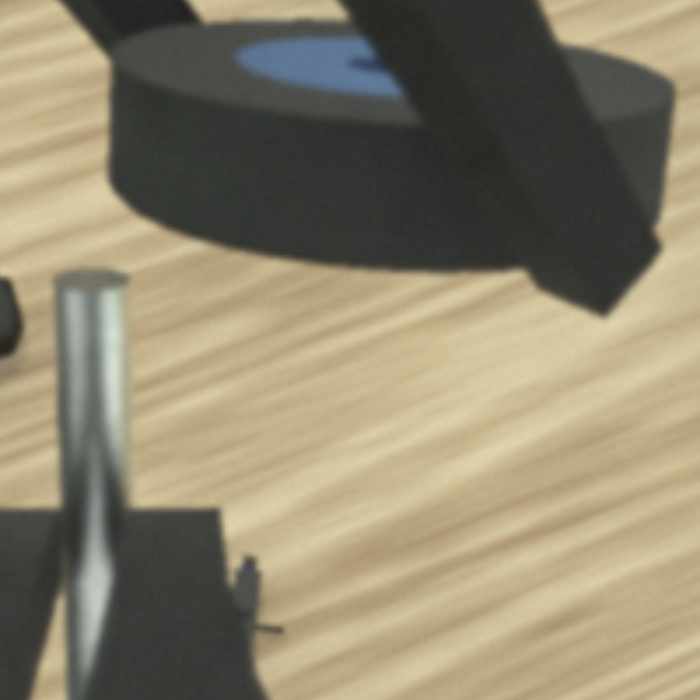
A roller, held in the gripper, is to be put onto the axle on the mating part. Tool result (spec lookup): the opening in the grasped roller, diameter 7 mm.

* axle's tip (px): (91, 279)
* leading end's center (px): (382, 198)
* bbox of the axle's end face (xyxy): [51, 267, 130, 292]
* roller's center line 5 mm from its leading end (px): (387, 134)
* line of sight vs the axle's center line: 72 degrees
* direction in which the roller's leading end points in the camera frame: [-0.06, 0.94, 0.34]
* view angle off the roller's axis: 76 degrees
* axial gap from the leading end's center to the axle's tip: 0.0013 m
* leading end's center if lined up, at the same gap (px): (90, 262)
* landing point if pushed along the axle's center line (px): (381, 214)
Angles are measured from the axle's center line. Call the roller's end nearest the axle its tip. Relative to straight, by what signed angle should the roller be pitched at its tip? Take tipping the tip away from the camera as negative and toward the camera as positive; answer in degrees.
-2°
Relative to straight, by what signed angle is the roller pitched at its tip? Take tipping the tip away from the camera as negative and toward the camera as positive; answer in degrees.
+2°
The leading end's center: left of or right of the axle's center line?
right
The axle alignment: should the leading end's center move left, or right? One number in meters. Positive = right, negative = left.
-0.0211
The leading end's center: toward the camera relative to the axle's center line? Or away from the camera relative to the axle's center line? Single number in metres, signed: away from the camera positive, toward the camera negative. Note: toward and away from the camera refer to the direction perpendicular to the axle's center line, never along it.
0.0162
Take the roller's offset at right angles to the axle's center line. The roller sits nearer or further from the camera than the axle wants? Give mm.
Further, 16.2 mm.
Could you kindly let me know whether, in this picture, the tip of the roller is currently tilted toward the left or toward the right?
The tip is tilted toward the left.
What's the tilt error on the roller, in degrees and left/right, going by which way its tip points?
3° left
